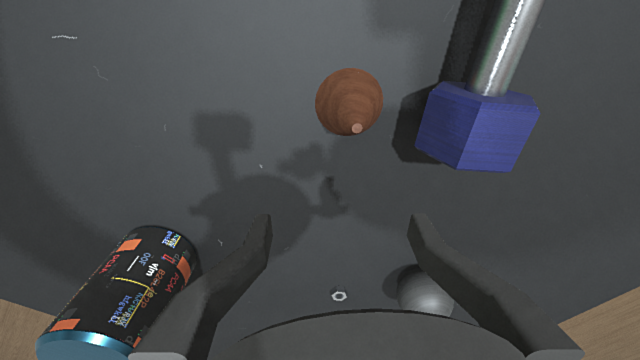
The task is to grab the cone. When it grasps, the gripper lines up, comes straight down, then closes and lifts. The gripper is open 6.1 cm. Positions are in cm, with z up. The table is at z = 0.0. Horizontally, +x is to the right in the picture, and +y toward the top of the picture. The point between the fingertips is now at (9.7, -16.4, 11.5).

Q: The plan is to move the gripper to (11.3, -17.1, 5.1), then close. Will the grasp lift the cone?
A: No

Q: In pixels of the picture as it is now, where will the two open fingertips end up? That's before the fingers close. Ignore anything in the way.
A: (310, 168) and (402, 168)

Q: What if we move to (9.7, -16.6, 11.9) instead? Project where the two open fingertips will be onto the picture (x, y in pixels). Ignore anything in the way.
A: (271, 234) and (409, 234)

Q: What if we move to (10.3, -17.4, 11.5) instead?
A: (287, 241) and (419, 241)

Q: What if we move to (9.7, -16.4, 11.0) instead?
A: (273, 217) and (405, 217)

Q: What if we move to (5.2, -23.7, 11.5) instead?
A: (206, 320) and (310, 319)

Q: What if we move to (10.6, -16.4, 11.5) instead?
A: (292, 226) and (429, 225)

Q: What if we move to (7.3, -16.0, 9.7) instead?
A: (227, 195) and (351, 195)

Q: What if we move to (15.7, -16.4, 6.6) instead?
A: (383, 170) and (483, 169)

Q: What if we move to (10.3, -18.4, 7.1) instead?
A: (294, 202) and (392, 202)
